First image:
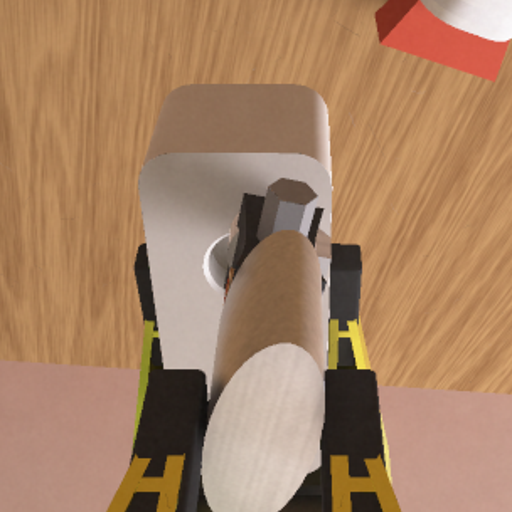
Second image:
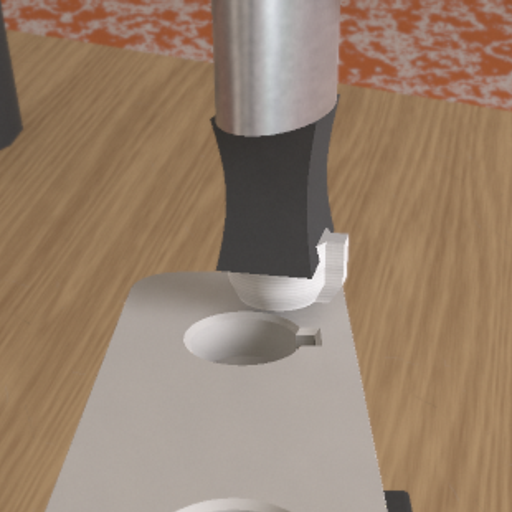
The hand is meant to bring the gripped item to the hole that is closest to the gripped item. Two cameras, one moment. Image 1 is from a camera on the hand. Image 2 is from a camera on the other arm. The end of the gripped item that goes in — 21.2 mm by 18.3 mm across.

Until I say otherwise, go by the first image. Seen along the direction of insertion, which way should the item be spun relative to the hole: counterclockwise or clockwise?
It should be spun counterclockwise.
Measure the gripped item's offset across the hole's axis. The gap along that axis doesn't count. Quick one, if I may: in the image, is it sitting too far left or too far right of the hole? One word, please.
right
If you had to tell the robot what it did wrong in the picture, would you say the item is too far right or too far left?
I'd say it's too far right.
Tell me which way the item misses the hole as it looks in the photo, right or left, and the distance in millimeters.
Right, 5 millimeters
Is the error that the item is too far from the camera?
No
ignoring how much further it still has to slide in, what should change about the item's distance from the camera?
make it farther
